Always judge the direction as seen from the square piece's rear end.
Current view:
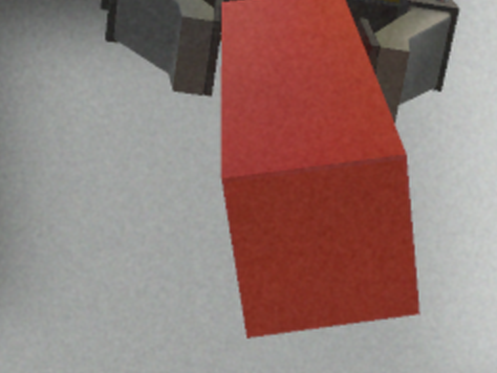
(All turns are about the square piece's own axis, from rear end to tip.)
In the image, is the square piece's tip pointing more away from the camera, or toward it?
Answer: Toward
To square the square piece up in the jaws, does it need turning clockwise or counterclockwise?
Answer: Counterclockwise
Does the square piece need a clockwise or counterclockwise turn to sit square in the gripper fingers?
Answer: Counterclockwise
